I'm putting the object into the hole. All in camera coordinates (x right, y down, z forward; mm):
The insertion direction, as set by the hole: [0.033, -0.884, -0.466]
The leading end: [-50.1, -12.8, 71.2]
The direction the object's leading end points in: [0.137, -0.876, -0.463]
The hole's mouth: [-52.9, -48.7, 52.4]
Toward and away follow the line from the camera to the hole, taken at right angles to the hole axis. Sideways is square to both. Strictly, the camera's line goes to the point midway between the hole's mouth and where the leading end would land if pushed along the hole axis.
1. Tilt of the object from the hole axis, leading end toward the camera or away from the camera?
Toward
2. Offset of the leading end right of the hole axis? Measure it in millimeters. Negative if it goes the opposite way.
3
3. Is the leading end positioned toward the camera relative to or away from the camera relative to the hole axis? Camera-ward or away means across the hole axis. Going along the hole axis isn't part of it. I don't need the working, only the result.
Toward
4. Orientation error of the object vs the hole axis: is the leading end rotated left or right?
Right
